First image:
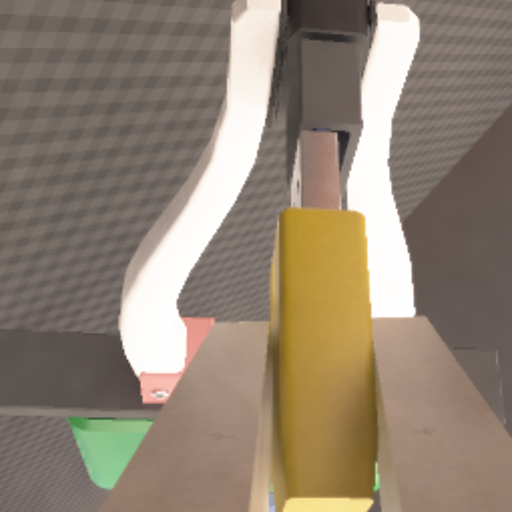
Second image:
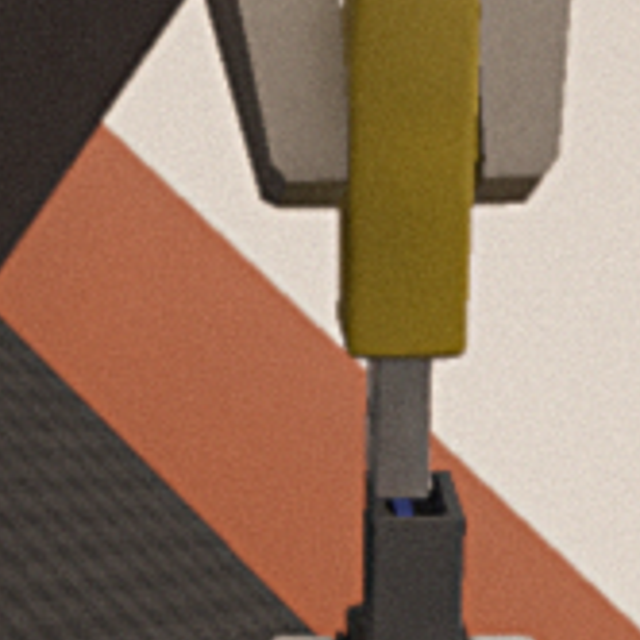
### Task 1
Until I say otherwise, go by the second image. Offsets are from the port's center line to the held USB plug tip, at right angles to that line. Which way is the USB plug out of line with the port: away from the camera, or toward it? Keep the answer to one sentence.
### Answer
It is out of line away from the camera.
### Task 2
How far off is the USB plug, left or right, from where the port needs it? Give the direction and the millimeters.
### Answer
1.5 mm left
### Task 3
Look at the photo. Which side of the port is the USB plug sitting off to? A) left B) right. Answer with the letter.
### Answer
A
